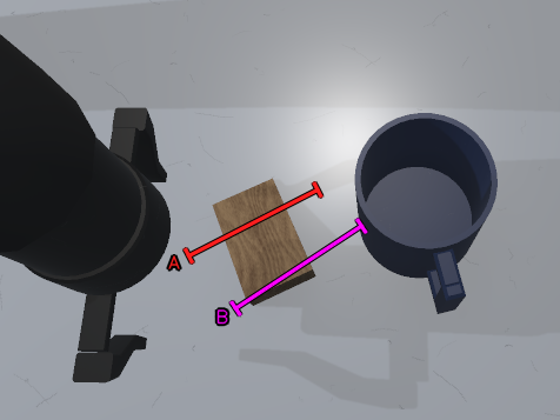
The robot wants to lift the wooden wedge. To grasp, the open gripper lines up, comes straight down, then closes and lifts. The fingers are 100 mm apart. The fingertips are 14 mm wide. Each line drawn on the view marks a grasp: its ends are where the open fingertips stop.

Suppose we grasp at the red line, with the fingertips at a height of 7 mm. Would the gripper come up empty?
No
